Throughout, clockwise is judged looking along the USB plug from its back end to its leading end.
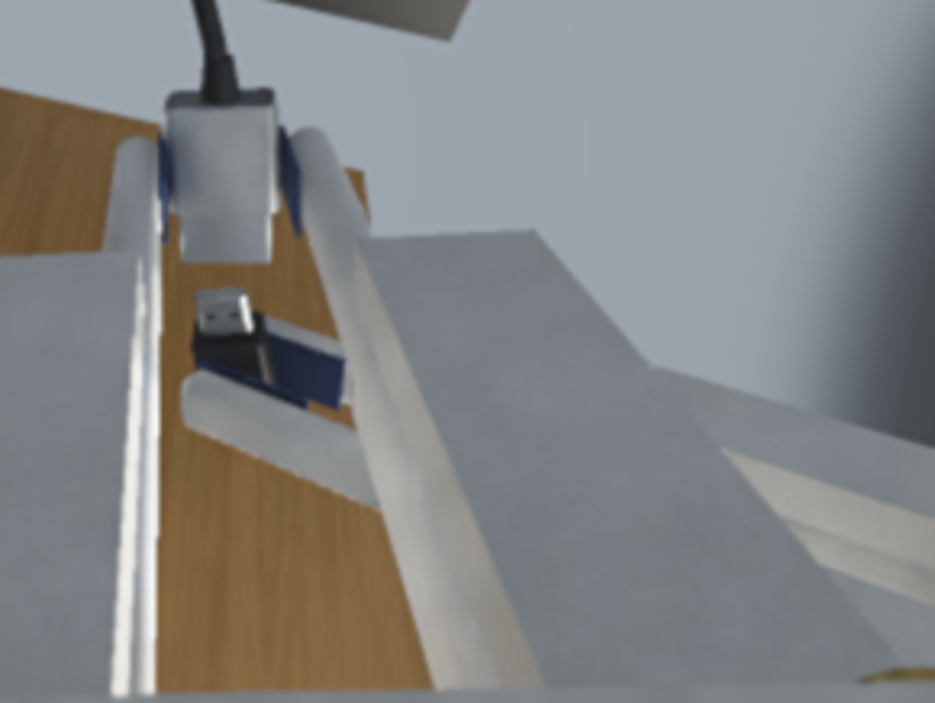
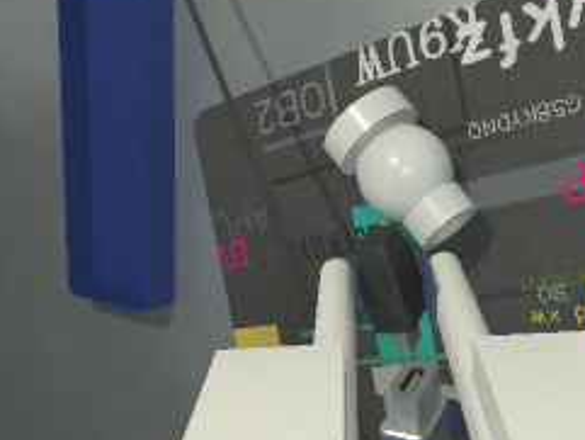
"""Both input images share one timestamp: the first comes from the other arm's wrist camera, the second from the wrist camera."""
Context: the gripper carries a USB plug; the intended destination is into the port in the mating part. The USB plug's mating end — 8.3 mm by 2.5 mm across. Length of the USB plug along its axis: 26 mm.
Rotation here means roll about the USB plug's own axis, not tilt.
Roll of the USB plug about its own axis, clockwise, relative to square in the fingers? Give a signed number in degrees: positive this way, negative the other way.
+24
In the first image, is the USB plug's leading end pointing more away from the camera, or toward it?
toward
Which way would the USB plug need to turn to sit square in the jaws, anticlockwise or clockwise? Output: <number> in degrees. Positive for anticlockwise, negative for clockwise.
+24
